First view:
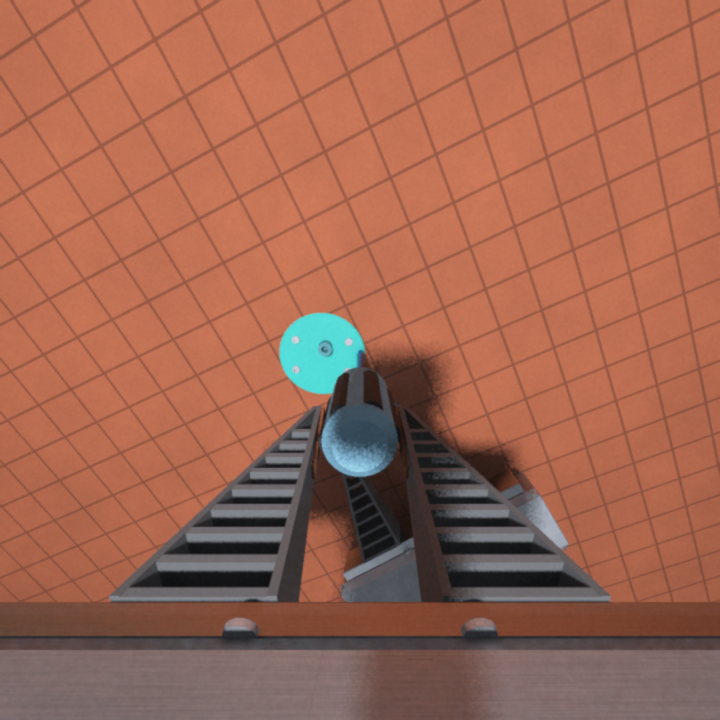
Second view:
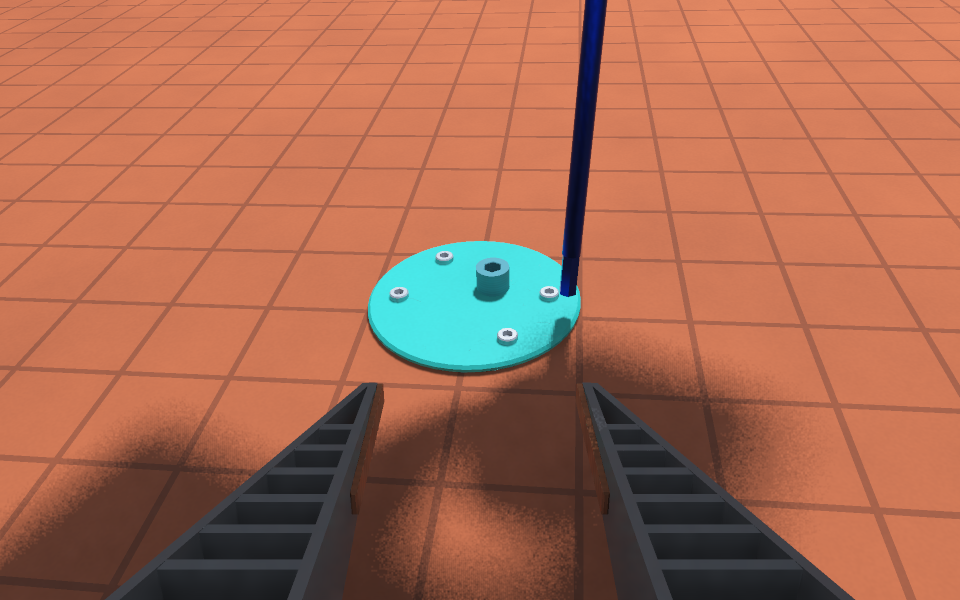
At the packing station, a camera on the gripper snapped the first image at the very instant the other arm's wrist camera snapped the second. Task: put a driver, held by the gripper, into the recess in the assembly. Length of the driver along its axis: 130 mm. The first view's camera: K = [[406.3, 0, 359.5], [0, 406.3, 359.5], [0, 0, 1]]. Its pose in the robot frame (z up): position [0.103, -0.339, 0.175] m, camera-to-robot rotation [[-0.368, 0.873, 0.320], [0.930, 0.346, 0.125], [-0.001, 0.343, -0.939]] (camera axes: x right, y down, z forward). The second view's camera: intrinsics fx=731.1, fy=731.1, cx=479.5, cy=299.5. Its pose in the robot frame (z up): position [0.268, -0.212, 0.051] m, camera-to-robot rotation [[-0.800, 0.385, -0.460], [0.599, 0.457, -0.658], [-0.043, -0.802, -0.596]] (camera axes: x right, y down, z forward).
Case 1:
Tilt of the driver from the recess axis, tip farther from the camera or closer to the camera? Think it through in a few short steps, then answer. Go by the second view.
If it were straight, the driver would be seen about 54° from end-on
It's seen about 61° from end-on
Its back end leans 61 - 54 = 7° farther from the camera, so its tip points closer to the camera
Answer: Closer
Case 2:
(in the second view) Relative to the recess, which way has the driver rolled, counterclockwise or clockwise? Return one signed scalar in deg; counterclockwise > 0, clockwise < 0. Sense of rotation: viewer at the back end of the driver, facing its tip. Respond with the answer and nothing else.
2
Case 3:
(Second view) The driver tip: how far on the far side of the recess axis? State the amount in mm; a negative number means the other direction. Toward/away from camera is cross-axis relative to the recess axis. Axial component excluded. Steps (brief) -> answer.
The second view: tip at [567, 293], recess at [492, 266]
The first view: tip at [360, 352], recess at [324, 349]
Let g be the gap along the axis, d the offset away from the second view's camera, and s the offset to the right in the second view
s ≈ 17.6 mm
In the second view it looks -6.8 mm out along the axis: 0.83 g + 0.56 d - 0.03 s = -6.8
In the first view it looks -3.5 mm out along the axis: 0.33 g - 0.68 d - 0.66 s = -3.5
Solving: g = 0.4 mm, d = -11.8 mm
Answer: -11.8
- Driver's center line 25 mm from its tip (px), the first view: [360, 362]
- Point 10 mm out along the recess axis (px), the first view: [323, 355]
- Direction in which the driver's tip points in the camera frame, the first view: [0.00, -0.21, 0.98]
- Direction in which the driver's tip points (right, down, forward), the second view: [-0.03, 0.87, 0.50]
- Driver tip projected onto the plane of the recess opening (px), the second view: [567, 294]
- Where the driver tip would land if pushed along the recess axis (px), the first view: [360, 352]
